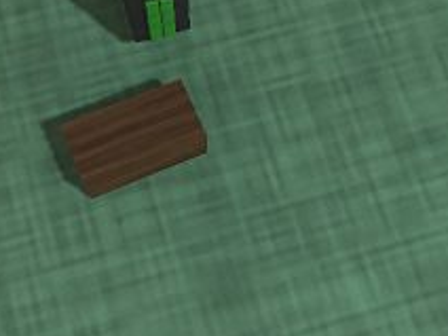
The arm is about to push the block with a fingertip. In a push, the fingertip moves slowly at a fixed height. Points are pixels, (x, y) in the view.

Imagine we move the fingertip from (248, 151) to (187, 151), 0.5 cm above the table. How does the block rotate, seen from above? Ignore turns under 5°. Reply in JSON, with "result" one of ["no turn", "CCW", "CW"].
{"result": "no turn"}
